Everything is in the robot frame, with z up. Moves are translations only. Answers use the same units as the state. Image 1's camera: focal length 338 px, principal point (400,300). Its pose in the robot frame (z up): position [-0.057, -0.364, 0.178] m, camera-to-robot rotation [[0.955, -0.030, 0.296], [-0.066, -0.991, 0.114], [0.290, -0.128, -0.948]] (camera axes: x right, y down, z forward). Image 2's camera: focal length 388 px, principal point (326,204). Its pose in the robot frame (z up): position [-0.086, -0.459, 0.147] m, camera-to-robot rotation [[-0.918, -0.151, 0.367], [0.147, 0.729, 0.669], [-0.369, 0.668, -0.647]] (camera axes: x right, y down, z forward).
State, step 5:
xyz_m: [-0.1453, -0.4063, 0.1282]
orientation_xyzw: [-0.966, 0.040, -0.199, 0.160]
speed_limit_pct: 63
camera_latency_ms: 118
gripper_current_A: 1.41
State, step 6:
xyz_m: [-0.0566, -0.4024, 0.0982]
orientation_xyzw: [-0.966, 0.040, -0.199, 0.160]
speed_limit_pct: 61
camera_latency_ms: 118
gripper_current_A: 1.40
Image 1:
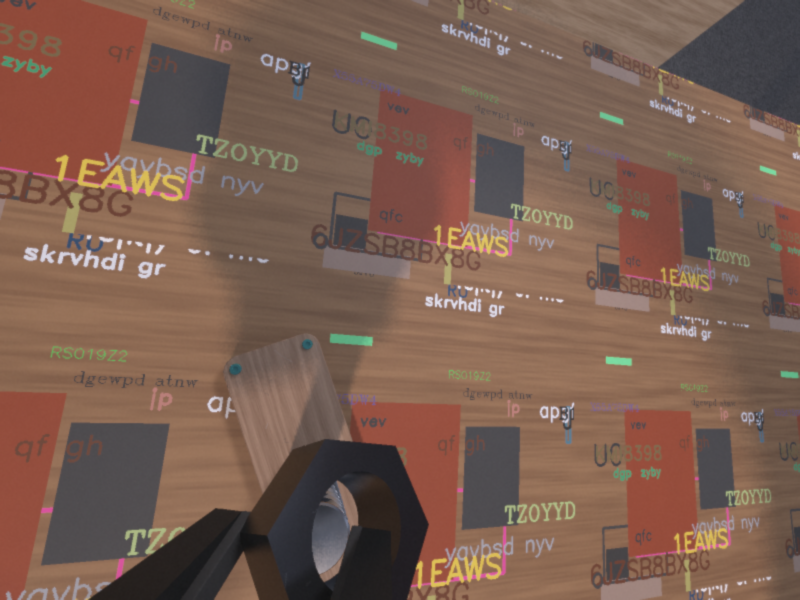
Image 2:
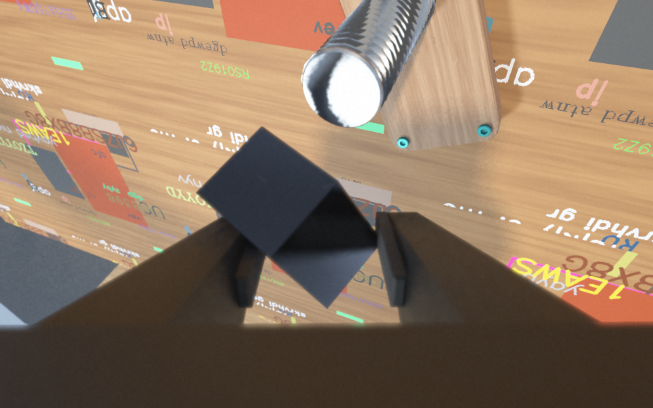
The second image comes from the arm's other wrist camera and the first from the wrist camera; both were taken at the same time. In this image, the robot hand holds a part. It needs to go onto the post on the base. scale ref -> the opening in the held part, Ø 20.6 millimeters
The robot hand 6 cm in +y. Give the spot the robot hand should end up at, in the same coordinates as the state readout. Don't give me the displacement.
[-0.0566, -0.3424, 0.0982]
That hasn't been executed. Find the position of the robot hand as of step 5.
[-0.1453, -0.4063, 0.1282]
